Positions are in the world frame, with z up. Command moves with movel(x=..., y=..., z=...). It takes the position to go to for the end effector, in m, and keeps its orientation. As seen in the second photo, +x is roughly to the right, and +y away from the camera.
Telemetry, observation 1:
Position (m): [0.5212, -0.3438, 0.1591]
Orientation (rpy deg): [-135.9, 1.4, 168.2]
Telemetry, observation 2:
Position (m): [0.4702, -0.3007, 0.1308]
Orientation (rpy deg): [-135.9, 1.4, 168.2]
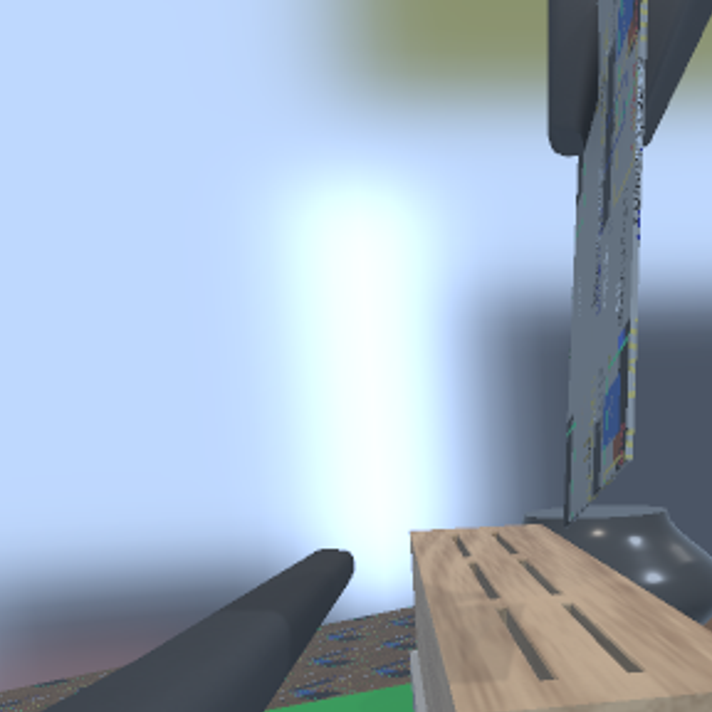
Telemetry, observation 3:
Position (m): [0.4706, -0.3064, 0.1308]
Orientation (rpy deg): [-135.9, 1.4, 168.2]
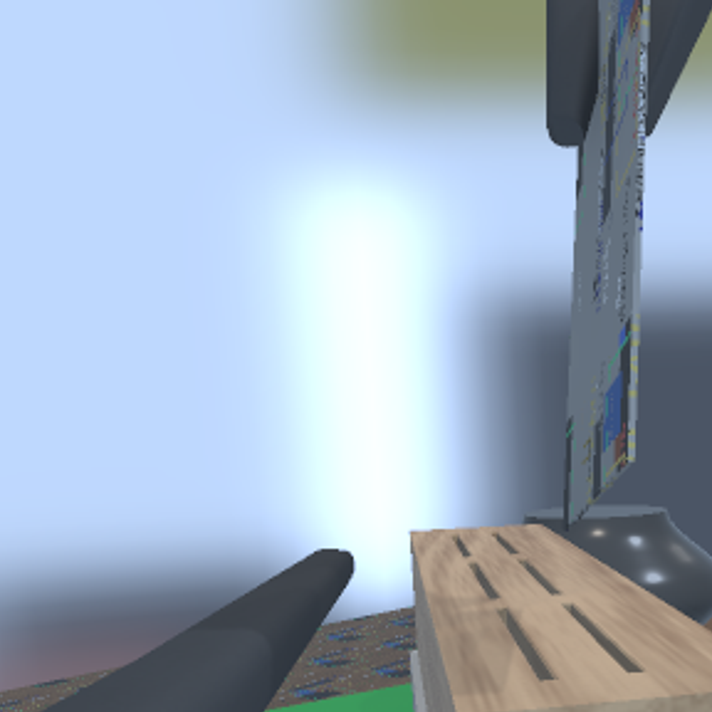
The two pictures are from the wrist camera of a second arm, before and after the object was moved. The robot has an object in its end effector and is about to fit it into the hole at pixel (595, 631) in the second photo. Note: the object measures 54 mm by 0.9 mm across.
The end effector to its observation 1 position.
movel(x=0.5212, y=-0.3438, z=0.1591)

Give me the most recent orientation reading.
[-135.9, 1.4, 168.2]
